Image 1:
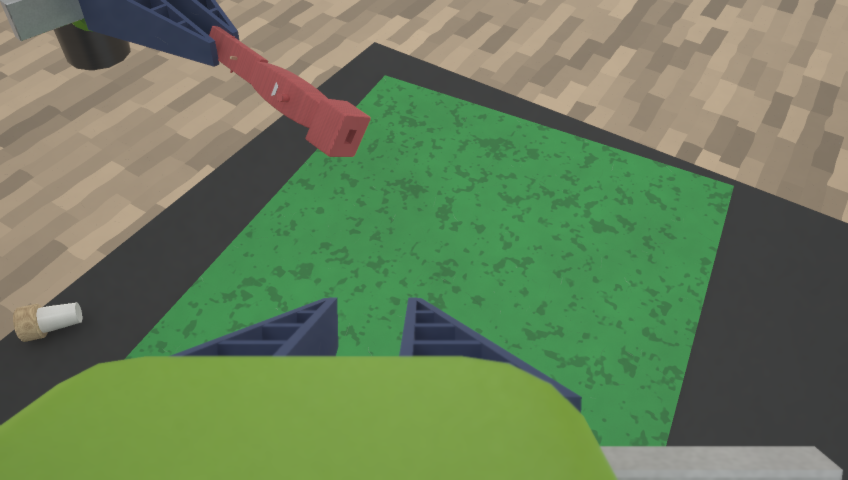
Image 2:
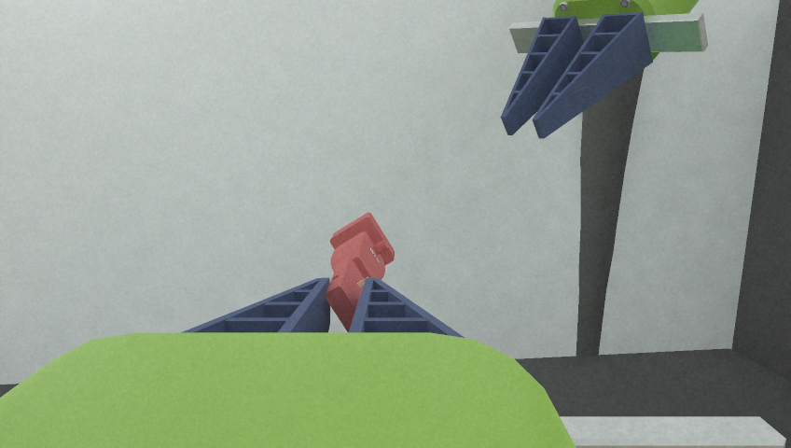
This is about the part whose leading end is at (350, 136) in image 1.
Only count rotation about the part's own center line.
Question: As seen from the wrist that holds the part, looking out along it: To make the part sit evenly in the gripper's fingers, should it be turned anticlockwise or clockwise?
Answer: clockwise
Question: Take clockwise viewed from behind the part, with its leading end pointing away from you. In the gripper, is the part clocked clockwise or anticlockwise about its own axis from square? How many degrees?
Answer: 32° anticlockwise
